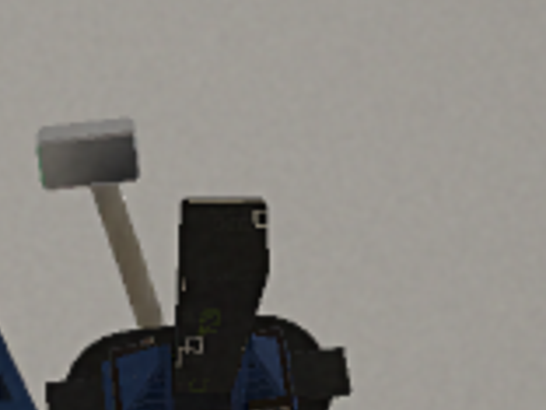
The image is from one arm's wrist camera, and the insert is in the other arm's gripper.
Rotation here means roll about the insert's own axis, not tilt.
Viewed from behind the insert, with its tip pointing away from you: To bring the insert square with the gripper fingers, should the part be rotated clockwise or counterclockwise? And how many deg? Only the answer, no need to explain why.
clockwise, 7.8°
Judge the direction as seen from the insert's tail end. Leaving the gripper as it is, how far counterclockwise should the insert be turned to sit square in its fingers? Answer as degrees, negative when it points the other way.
-7.8
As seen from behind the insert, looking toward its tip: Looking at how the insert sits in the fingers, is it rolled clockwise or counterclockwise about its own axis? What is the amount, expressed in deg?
counterclockwise, 7.8°
